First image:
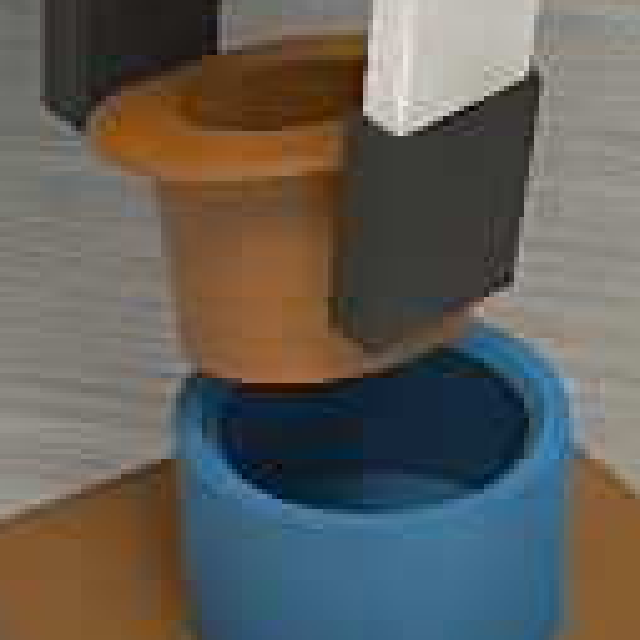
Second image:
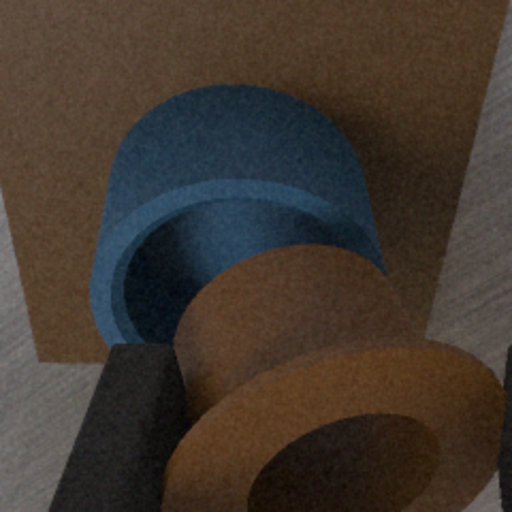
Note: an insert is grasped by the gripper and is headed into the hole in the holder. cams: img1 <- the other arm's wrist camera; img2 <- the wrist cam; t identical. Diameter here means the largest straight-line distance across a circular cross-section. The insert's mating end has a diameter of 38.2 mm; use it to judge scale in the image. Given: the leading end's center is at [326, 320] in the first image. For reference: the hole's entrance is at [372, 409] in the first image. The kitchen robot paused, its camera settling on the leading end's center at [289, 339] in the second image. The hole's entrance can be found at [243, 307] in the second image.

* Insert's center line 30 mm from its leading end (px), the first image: [292, 98]
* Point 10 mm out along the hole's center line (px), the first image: [371, 344]
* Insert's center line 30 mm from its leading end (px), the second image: [345, 479]
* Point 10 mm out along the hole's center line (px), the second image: [244, 346]
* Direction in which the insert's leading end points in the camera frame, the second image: [-0.33, -0.70, 0.64]
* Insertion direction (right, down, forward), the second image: [-0.13, -0.72, 0.68]
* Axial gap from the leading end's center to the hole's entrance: 10.4 mm
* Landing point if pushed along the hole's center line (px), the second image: [286, 299]
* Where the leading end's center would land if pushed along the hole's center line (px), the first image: [327, 388]
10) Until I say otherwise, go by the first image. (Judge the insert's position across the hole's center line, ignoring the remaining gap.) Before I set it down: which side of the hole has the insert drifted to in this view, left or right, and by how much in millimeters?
Left, 5.7 millimeters
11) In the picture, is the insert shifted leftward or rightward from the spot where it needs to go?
It's shifted leftward.
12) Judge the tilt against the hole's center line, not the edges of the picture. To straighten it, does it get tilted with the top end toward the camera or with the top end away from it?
Top toward
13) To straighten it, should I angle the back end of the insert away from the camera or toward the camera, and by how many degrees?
Toward the camera, 9.9 degrees
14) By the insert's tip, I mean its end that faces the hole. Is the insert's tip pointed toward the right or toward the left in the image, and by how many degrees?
Toward the right, 6.6°
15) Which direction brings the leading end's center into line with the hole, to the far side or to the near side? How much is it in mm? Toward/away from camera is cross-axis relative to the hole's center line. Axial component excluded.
Near side, 5.0 mm
